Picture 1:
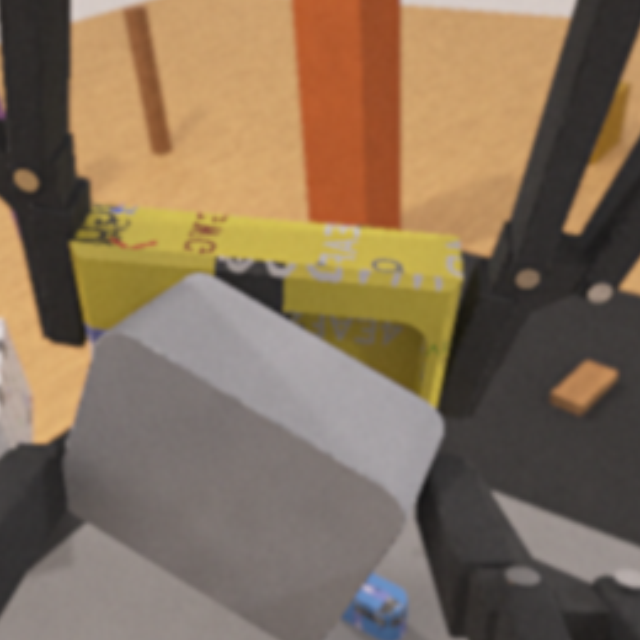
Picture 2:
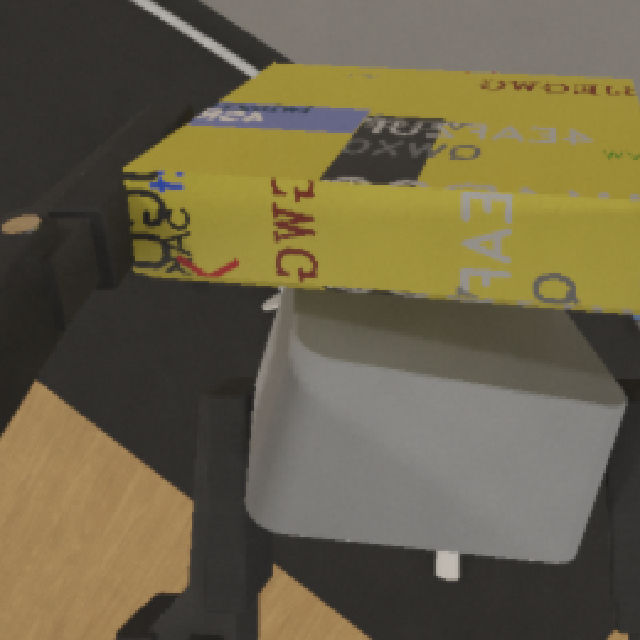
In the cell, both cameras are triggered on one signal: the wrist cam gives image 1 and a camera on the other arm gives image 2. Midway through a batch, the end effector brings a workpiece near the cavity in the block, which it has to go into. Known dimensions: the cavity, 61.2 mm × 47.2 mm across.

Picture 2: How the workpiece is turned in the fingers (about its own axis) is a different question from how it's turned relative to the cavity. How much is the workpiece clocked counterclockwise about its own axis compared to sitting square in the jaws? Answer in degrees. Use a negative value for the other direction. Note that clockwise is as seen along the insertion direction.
-22
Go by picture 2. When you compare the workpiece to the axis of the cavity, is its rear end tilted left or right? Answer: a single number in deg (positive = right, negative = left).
-16
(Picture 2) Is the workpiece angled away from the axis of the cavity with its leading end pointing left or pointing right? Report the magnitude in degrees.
Right, 16°
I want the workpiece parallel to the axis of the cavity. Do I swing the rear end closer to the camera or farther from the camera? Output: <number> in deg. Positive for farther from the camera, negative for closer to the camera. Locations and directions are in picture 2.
9
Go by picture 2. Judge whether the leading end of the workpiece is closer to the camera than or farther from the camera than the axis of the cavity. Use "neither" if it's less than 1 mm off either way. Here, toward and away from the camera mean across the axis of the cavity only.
Closer
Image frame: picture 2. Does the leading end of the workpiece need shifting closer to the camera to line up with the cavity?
No
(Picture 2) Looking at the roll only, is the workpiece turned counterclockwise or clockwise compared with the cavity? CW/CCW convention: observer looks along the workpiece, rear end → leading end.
Clockwise
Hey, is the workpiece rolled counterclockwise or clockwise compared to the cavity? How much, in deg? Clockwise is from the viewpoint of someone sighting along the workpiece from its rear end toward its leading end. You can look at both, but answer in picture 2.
Clockwise, 19°
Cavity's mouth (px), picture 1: [286, 394]
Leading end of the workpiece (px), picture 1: [278, 423]
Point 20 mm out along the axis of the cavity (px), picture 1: [274, 455]
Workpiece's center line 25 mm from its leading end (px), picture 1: [225, 489]
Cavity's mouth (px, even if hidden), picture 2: [454, 207]
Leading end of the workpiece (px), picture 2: [449, 316]
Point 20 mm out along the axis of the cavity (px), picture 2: [453, 299]
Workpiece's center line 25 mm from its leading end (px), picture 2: [412, 437]
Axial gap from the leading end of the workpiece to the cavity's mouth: 19 mm
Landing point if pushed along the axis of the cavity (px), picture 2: [450, 227]
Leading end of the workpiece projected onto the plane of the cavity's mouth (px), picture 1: [289, 367]
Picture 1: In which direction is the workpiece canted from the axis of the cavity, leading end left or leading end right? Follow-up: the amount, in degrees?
Right, 16°
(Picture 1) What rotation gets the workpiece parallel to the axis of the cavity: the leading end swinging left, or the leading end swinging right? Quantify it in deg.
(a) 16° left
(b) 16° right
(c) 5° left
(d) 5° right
a
